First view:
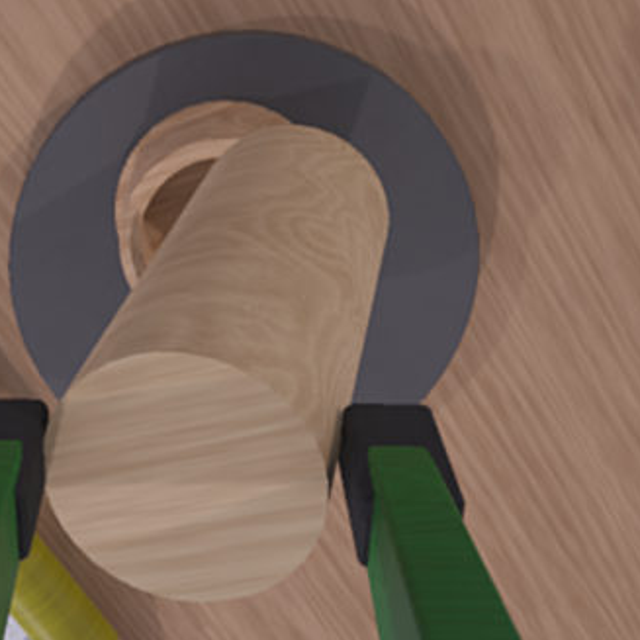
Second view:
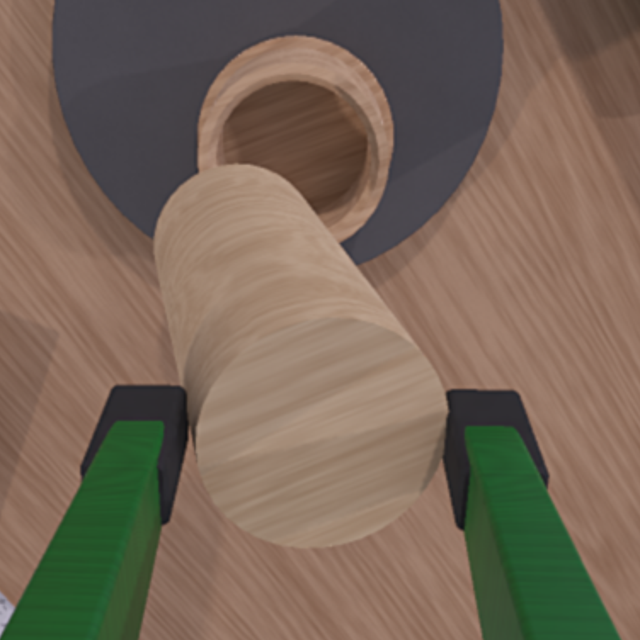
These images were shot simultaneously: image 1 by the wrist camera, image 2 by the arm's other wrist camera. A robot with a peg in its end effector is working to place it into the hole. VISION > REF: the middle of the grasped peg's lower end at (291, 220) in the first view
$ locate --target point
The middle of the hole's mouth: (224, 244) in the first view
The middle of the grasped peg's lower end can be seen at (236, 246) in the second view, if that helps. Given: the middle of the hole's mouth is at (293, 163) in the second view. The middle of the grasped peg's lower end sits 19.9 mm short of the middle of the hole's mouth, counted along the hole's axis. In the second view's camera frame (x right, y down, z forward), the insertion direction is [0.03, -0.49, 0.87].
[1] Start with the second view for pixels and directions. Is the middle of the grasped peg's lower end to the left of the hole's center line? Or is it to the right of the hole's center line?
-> left

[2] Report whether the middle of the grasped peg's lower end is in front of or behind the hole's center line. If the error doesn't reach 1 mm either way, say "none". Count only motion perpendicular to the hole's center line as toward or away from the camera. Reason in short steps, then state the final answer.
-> The second view: tip at (236, 246), hole at (293, 163)
The first view: tip at (291, 220), hole at (224, 244)
Let g be the gap along the axis, d the offset away from the second view's camera, and s the offset to the right in the second view
s ≈ -8.4 mm
In the second view it looks 16.5 mm out along the axis: 0.25 g + 0.97 d + 0.08 s = 16.5
In the first view it looks -3.2 mm out along the axis: 0.33 g - 0.92 d - 0.22 s = -3.2
Solving: g = 19.8 mm, d = 12.6 mm
=> behind

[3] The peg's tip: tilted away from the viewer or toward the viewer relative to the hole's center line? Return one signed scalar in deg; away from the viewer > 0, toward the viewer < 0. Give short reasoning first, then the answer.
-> Tip at (236, 246)
50 mm back along its center line: (279, 341)
If it were straight, that would be at (211, 355)
The difference has a component of 22.1 px toward the viewer
At about 6.08 px/mm, that's 22.1 / 6.08 = 3.6 mm
Its rear end leans asin(3.6 / 50) = 4° that way, so its tip points away from the viewer
=> 4

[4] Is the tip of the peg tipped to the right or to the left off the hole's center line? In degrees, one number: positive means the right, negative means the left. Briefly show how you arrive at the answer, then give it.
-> Tip at (236, 246)
50 mm back along its center line: (279, 341)
If it were straight, that would be at (211, 355)
The difference has a component of 64.6 px to the right
At about 6.7 px/mm, that's 64.6 / 6.7 = 9.6 mm
Its rear end leans asin(9.6 / 50) = 11° that way, so its tip points to the left
=> -11
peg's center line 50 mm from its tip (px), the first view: (236, 352)
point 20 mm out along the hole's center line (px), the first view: (226, 283)
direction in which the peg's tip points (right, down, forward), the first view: [0.23, -0.51, 0.83]
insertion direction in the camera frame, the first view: [0.03, -0.49, 0.87]
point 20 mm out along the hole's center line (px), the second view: (290, 190)
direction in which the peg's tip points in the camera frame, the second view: [-0.17, -0.45, 0.88]
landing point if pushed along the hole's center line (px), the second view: (243, 215)
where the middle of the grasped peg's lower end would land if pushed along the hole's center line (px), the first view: (284, 185)

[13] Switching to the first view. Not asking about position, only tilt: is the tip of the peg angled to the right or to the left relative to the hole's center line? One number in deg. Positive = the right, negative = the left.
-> 12

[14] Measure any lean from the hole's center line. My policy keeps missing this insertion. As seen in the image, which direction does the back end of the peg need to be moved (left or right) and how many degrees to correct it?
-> Right, 12 degrees
